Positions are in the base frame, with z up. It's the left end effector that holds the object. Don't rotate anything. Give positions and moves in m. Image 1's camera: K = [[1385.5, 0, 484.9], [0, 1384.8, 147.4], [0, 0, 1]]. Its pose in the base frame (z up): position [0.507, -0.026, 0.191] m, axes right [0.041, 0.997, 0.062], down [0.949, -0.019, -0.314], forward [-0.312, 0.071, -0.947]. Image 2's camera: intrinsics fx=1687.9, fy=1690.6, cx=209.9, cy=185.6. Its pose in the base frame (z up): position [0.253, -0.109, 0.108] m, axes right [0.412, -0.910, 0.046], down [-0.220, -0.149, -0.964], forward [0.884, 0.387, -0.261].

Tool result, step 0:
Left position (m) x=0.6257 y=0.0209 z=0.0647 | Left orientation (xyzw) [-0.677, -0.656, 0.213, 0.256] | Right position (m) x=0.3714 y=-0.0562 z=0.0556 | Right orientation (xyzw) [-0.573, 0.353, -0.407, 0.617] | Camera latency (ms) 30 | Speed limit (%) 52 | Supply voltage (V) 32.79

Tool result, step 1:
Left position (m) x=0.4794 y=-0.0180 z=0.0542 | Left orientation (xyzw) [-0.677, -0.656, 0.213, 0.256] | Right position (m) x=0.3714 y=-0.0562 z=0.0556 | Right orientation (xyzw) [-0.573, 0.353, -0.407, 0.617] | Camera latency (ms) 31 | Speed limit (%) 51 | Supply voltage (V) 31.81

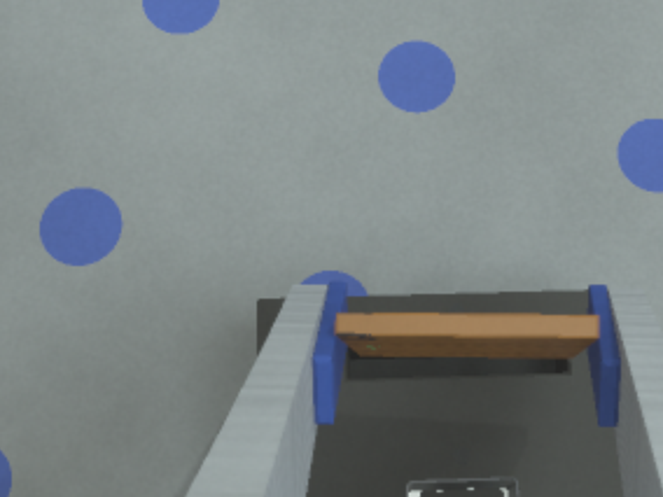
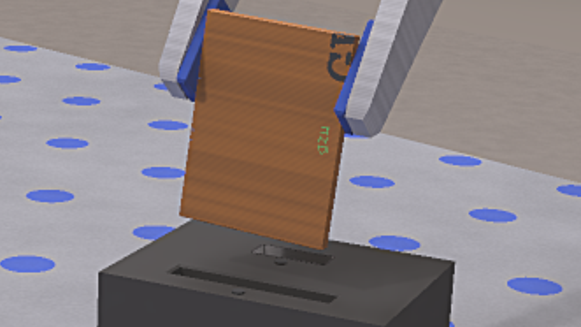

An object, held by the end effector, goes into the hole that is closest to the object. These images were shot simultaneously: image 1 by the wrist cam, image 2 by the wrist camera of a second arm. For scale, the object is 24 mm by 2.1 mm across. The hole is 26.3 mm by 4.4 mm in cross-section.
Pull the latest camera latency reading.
31 ms
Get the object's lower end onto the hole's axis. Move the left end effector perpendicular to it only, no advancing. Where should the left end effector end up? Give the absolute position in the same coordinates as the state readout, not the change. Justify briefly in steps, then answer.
Now at x=0.4794 y=-0.0180 z=0.0542
Move by x=-0.0004 y=-0.0007 z=0.0000
x: 0.4794 - 0.0004 = 0.4790
y: -0.0180 - 0.0007 = -0.0187
z: 0.0542 + 0.0000 = 0.0542
=> x=0.4790 y=-0.0187 z=0.0542
